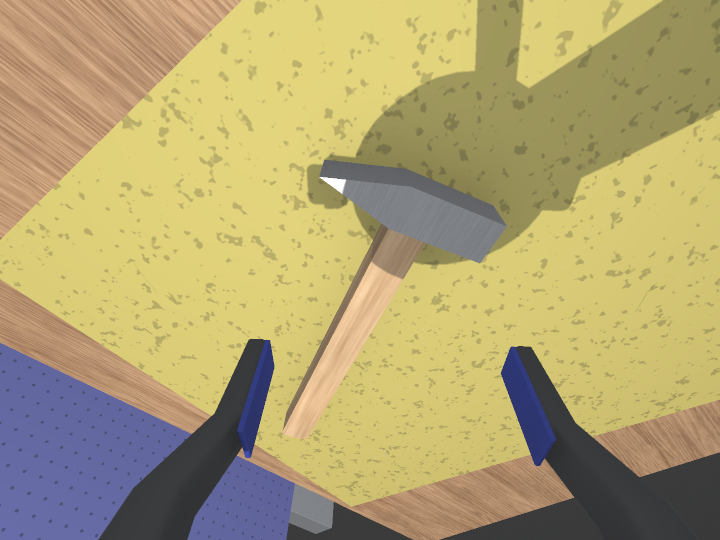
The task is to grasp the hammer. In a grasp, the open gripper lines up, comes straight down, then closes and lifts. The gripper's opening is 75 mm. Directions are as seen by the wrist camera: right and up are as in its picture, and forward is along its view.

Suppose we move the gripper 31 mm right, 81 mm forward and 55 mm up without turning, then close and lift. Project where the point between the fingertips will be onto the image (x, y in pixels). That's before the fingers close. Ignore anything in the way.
(434, 221)

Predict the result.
It's held firmly, and lifts cleanly.
